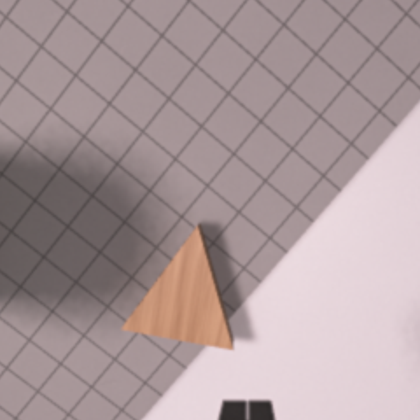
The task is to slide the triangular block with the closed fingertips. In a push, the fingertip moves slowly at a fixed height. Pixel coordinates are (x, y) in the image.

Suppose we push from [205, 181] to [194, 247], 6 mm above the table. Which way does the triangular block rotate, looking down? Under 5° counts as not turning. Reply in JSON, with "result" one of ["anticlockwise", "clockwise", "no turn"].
{"result": "no turn"}
